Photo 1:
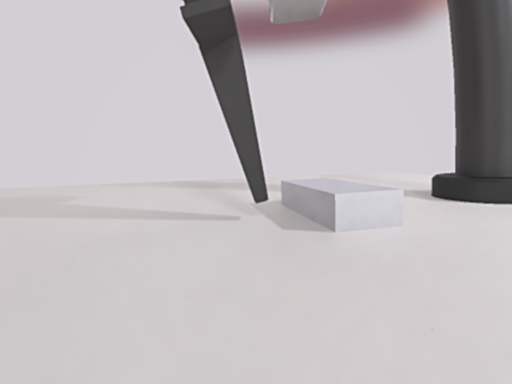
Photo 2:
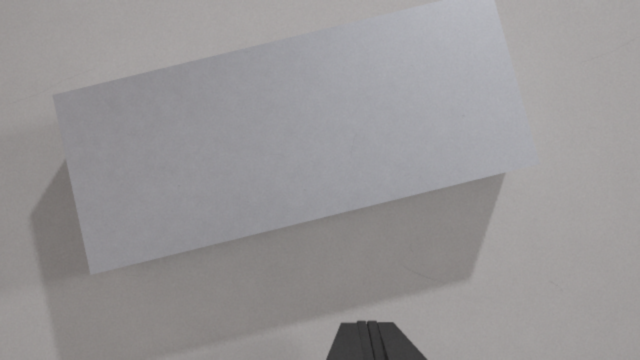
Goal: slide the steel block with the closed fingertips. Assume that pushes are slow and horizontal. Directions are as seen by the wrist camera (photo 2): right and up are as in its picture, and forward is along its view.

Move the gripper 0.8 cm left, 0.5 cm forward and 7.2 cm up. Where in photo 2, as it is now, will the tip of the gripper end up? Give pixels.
[331, 49]

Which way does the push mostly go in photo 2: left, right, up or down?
up

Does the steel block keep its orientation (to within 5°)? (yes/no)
no
